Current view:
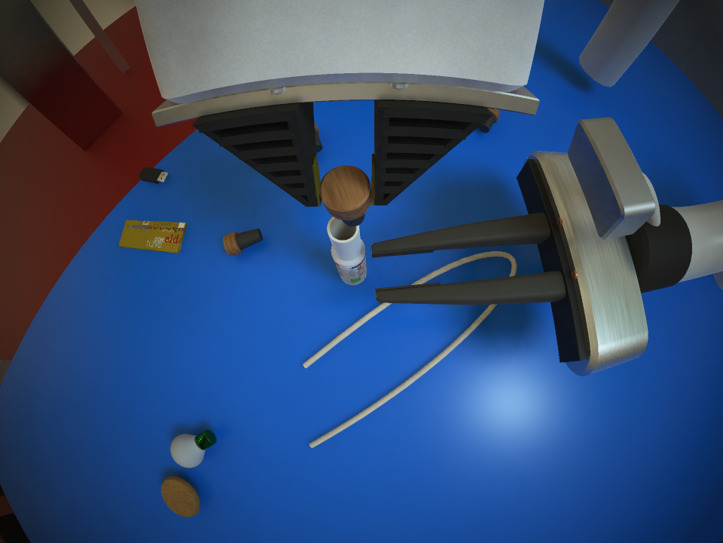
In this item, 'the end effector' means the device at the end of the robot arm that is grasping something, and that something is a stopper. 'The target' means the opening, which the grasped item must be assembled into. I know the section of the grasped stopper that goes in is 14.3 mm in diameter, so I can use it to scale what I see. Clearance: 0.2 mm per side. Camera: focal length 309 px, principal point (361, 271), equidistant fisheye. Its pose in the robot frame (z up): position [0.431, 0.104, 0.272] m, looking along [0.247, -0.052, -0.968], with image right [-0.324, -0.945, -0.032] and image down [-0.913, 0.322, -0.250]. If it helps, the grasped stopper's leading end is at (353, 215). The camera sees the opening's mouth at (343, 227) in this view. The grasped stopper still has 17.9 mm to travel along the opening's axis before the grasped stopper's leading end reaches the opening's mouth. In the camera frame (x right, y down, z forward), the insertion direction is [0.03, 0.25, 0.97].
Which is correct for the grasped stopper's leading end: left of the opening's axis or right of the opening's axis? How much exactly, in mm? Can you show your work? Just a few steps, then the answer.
Tip at (353, 215), opening at (343, 227)
Gap along the axis ≈ 17.9 mm
Pushed straight in, it lands at (355, 229)
Its miss has a component of 11.5 px right
Scale that way ≈ 1.87 px/mm
Offset = 11.5 / 1.87 = 6.1 mm
Answer: Right, 6.1 mm
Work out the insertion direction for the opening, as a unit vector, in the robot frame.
[0.00, 0.00, -1.00]
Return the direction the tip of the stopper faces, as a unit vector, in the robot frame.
[0.06, -0.07, -1.00]
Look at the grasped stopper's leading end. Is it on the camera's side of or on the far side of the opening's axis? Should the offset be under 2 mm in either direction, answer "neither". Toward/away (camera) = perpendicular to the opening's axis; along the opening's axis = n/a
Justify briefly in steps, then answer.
Tip at (353, 215), opening at (343, 227)
Gap along the axis ≈ 17.9 mm
Pushed straight in, it lands at (355, 229)
Its miss has a component of 4.3 px towards the camera
Scale that way ≈ 1.72 px/mm
Offset = 4.3 / 1.72 = 2.5 mm
Answer: Camera's side
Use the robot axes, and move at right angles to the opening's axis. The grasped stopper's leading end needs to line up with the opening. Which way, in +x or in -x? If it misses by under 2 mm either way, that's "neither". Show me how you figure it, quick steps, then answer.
Move right ≈ -6.2 mm, along [-0.15, -0.99, 0.00]
Move away from the camera ≈ 2.5 mm, along [0.99, -0.15, 0.00]
x: -6.2 × -0.15 + 2.5 × 0.99 = 3.4 mm
Answer: +x
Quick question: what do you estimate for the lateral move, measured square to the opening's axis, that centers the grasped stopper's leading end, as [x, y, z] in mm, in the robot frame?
[3.4, 5.7, 0.0]
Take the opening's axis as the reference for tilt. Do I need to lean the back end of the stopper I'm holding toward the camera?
No.
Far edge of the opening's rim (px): (340, 215)
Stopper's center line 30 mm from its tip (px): (345, 189)
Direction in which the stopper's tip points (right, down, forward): [0.08, 0.17, 0.98]
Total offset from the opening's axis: 6.6 mm
